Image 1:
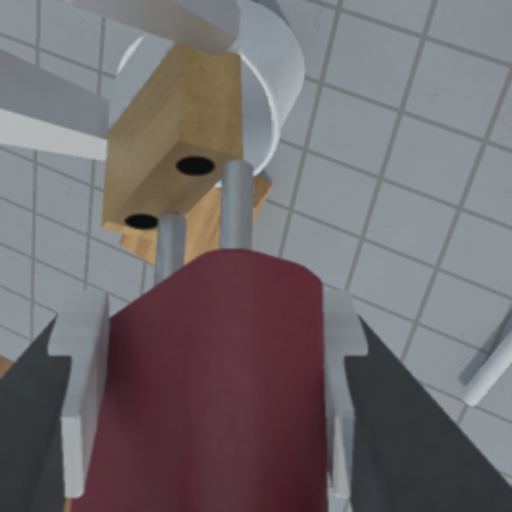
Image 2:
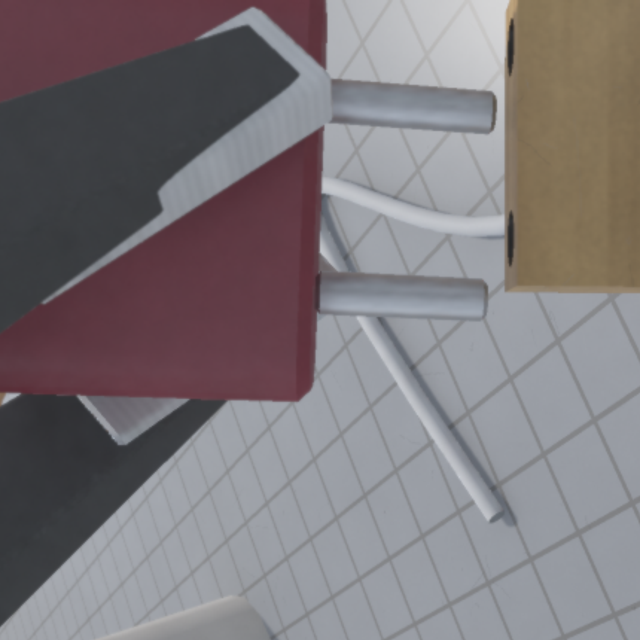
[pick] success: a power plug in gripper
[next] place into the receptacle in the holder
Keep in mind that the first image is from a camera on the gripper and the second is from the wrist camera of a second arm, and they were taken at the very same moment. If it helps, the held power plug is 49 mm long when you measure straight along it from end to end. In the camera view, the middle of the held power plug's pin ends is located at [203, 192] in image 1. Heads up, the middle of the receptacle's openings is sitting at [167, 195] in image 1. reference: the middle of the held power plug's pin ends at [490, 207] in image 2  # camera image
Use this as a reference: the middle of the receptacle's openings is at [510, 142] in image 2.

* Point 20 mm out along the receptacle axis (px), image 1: [164, 322]
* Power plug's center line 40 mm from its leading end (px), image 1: [188, 482]
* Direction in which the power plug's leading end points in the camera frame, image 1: [0.04, -0.85, 0.52]
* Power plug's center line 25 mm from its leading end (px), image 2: [238, 191]
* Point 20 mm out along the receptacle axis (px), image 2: [305, 137]
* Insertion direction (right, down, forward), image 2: [0.99, 0.00, 0.12]
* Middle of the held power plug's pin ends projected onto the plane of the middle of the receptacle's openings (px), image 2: [507, 207]
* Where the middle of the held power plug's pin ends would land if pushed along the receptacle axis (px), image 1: [203, 182]
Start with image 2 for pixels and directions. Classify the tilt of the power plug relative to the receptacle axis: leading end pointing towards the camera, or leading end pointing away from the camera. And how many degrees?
Away, 1 deg
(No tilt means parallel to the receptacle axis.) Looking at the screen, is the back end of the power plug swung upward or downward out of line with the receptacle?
upward
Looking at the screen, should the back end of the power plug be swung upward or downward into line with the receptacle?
downward
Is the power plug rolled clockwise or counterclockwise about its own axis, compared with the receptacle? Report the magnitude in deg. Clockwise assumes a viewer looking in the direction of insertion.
Clockwise, 3 deg
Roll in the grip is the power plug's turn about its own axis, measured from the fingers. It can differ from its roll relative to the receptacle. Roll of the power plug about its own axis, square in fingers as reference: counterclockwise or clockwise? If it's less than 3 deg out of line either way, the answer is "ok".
Clockwise
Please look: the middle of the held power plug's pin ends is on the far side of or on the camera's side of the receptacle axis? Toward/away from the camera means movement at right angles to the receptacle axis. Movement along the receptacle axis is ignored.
Far side
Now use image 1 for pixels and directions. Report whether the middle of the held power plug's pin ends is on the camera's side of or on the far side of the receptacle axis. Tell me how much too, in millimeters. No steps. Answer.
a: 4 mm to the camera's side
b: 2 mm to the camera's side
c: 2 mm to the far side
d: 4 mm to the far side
a
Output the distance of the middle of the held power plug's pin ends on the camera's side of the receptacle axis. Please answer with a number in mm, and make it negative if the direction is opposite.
4
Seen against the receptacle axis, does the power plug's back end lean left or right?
Left
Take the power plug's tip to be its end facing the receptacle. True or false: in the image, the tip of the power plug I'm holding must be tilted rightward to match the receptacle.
False
